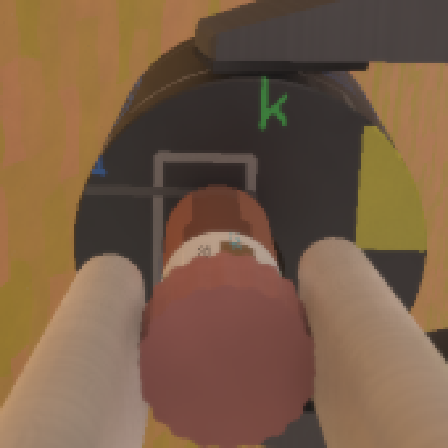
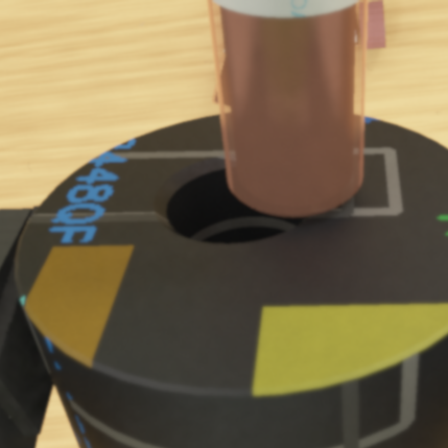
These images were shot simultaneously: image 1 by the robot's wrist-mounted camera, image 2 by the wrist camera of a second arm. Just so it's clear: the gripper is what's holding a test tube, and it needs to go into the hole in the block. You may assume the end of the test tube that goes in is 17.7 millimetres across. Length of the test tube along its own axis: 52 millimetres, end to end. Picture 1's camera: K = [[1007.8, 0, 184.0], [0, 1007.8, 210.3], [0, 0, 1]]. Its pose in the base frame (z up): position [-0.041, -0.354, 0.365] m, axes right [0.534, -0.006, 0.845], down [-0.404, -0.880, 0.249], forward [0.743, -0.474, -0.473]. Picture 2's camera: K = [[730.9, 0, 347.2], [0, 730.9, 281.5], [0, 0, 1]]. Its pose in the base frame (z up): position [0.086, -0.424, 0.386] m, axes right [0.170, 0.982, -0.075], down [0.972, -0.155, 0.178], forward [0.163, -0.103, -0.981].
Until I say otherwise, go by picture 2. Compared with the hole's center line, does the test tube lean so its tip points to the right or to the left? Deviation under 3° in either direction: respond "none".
none

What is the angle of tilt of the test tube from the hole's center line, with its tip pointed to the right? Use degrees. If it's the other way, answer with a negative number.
-1

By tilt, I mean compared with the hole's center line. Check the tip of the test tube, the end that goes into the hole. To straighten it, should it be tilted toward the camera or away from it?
Toward the camera
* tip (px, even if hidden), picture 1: [217, 234]
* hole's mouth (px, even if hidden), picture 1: [221, 272]
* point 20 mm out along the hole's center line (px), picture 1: [219, 321]
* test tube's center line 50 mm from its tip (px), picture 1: [226, 362]
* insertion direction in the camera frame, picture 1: [0.05, -0.32, 0.95]
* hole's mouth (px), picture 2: [238, 194]
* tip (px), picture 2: [295, 181]
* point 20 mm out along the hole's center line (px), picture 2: [219, 47]
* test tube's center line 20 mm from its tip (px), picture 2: [289, 33]
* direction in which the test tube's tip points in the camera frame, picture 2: [-0.01, 0.75, 0.66]
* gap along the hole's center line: 1.5 mm
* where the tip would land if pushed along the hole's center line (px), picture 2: [296, 190]
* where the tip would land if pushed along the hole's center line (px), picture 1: [217, 231]
